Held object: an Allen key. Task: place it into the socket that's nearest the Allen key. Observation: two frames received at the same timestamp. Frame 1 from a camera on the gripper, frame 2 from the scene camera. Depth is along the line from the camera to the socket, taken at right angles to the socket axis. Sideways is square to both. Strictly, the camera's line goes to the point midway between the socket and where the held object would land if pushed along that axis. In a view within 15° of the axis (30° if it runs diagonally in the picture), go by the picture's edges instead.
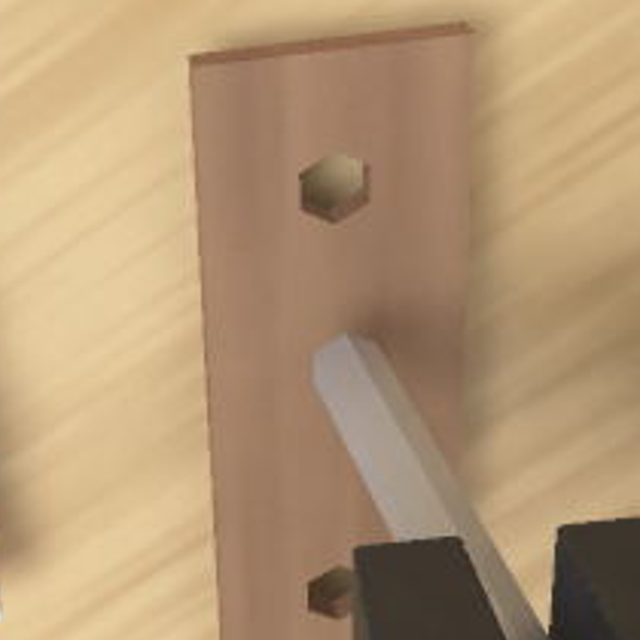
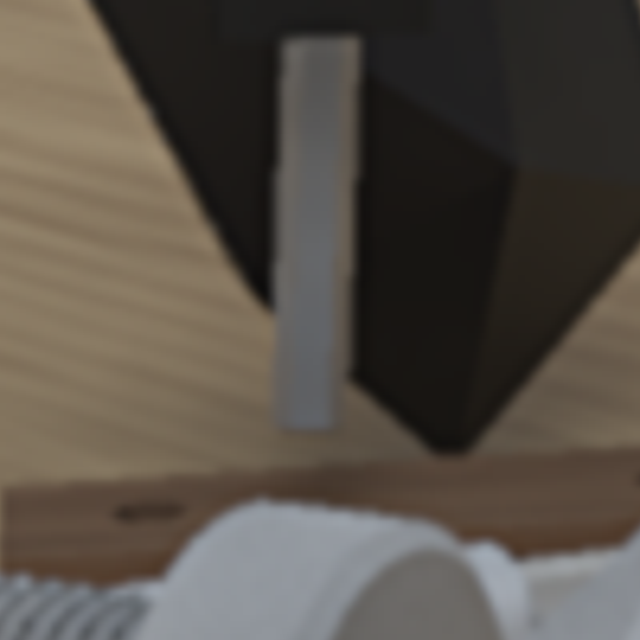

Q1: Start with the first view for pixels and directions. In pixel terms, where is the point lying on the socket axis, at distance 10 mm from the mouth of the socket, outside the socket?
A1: [362, 240]
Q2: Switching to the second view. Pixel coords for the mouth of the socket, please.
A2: [149, 512]
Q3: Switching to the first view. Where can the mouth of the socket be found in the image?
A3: [334, 188]
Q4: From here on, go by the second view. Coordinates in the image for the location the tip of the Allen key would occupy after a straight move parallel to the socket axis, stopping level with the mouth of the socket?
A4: [309, 504]
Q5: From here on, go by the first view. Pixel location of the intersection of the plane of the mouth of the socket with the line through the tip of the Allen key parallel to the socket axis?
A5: [327, 323]
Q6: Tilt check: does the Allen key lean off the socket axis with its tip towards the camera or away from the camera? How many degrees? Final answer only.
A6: Towards, 4°
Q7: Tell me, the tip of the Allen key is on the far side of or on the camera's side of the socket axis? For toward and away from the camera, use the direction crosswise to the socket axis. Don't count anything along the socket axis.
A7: Far side
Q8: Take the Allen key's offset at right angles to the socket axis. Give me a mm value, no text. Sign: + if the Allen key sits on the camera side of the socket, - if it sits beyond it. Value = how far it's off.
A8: -12.2
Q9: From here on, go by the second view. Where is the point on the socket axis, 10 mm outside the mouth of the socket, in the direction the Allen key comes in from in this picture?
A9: [147, 395]
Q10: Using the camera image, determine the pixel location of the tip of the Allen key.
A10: [308, 428]
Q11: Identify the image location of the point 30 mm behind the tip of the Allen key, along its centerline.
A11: [320, 73]
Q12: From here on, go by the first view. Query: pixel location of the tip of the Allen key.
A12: [343, 360]
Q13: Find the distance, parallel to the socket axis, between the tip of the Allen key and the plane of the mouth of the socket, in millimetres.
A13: 6.5 mm
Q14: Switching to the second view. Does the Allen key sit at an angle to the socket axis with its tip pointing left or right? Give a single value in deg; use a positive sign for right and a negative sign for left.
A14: -3
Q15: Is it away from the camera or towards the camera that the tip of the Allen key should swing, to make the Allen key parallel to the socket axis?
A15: Away
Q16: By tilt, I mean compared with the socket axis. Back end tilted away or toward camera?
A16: away
